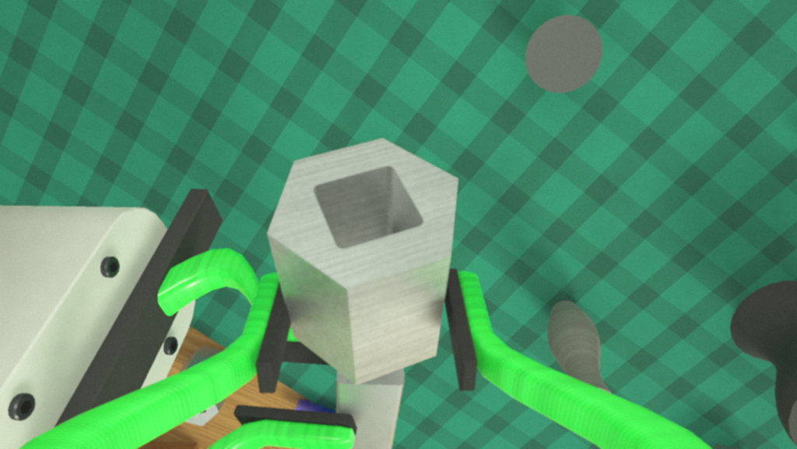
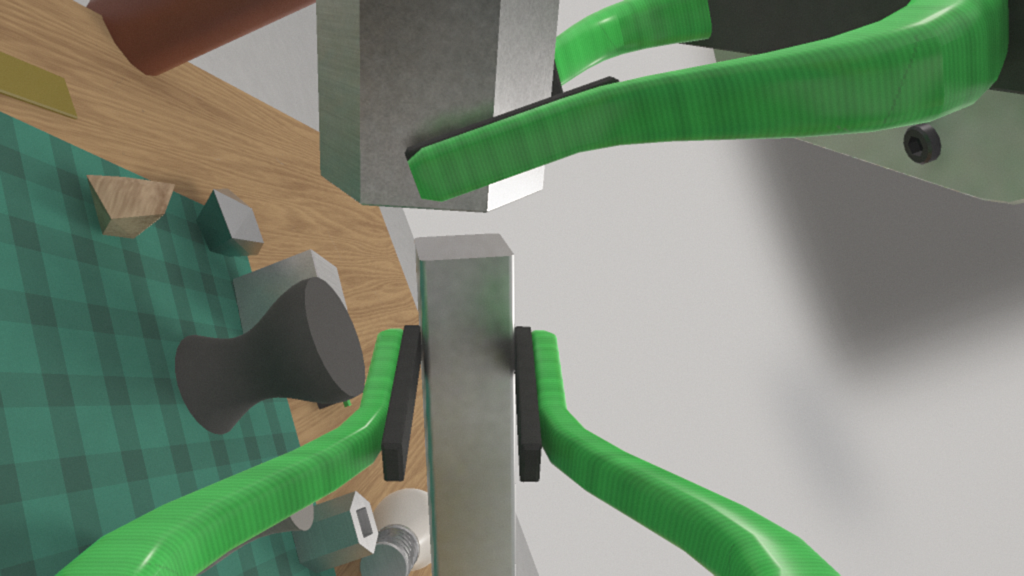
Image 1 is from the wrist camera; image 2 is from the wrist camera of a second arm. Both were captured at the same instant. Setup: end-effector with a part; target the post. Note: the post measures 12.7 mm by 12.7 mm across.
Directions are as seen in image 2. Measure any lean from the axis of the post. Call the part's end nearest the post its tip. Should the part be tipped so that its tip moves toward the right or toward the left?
Its tip should move toward the right.

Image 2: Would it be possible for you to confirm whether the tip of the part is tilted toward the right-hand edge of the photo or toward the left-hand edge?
It is tilted toward the left-hand edge.

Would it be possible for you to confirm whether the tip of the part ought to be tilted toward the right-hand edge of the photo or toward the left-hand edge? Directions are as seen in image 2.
It ought to be tilted toward the right-hand edge.

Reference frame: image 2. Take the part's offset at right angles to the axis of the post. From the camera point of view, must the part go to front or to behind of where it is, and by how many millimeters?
To behind, 0.9 mm

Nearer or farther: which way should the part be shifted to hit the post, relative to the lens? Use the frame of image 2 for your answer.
Farther

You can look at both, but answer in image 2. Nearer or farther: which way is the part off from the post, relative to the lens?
Nearer

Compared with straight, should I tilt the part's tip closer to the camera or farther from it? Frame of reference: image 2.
Closer to the camera.

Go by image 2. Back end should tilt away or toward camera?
away

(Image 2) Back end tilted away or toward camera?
toward

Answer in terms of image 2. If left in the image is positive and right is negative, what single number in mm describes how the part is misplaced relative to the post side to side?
+3.8 mm

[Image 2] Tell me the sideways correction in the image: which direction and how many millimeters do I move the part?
Right, 3.8 mm

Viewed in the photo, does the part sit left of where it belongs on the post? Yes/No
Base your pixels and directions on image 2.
Yes
